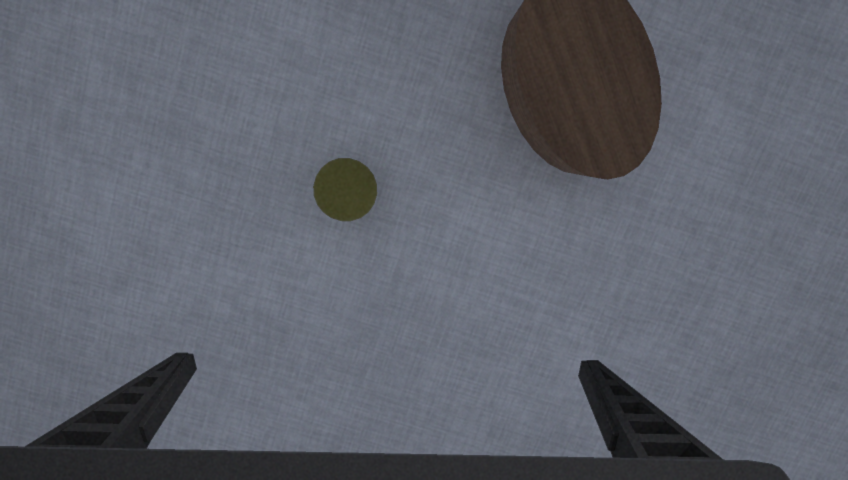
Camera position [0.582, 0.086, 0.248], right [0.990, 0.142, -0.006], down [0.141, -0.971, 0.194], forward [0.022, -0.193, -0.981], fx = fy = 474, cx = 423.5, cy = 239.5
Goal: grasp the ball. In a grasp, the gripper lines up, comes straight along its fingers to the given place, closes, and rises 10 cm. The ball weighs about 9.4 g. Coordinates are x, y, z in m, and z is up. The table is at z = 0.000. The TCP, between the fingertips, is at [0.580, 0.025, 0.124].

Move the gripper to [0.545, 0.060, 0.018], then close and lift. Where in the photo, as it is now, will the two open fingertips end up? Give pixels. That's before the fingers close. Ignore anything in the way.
[232, 188] and [454, 192]

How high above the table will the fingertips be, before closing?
0.018 m

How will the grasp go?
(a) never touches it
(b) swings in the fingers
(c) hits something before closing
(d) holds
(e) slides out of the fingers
d

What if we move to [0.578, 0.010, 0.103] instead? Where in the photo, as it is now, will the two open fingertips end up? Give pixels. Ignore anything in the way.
[217, 373] and [543, 379]

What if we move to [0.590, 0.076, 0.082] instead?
[289, 177] and [598, 183]
